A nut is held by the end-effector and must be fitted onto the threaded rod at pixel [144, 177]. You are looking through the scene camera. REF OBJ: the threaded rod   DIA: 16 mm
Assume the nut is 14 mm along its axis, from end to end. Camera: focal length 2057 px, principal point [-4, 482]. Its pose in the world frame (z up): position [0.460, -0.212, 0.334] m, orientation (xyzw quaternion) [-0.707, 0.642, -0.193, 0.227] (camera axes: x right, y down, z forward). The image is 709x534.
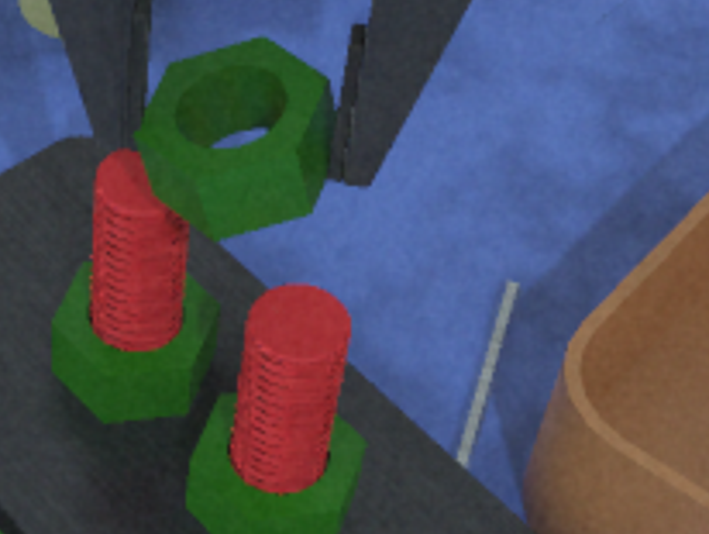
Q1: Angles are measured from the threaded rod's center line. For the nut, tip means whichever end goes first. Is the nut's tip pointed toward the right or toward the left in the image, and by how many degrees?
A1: Toward the right, 16°

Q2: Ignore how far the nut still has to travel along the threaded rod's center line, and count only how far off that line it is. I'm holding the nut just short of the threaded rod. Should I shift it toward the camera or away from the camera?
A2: I should shift it away from the camera.

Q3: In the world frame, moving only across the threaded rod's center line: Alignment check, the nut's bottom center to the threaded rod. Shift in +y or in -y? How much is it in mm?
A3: 16 mm +y

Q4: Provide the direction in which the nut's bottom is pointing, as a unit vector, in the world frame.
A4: [0.00, -0.27, -0.96]

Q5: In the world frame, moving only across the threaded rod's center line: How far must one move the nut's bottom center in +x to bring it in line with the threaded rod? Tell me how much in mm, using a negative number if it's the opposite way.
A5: +8

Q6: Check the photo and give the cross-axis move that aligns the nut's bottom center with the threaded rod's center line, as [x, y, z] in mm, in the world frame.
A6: [7.6, 15.8, 0.0]

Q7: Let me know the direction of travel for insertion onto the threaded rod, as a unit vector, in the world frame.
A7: [0.00, 0.00, -1.00]
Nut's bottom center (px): [248, 170]
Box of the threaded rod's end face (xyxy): [98, 144, 189, 211]
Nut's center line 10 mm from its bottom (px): [235, 123]
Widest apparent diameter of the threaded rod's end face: 91 px
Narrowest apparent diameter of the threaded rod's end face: 67 px
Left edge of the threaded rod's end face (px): [98, 174]
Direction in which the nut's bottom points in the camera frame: [0.28, 0.57, 0.77]
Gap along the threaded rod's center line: 11 mm
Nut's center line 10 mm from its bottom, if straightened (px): [253, 123]
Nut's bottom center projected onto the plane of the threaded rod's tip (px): [242, 220]
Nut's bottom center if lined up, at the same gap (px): [147, 127]
